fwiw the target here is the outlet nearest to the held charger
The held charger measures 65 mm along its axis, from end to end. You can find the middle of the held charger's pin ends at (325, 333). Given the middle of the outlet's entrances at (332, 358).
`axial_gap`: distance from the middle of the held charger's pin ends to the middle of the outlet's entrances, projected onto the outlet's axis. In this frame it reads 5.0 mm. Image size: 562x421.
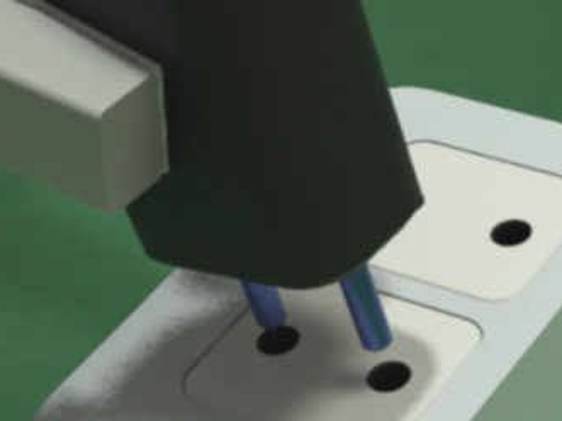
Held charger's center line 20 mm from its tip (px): (277, 207)
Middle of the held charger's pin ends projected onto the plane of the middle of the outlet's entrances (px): (333, 359)

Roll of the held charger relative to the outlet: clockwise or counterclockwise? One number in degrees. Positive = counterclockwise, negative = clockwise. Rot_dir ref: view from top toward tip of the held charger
-1

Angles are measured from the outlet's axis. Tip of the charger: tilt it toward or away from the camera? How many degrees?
Away, 9°

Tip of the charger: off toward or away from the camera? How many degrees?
Toward, 9°

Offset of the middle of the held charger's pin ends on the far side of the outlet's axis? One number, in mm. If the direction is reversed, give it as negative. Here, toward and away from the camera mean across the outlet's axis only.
-0.4

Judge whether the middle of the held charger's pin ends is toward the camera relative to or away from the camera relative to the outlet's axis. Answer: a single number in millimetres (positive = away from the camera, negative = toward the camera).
-0.4

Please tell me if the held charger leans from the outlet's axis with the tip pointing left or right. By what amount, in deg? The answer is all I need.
Right, 3 deg

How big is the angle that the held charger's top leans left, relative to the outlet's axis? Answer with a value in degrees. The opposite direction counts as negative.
+3
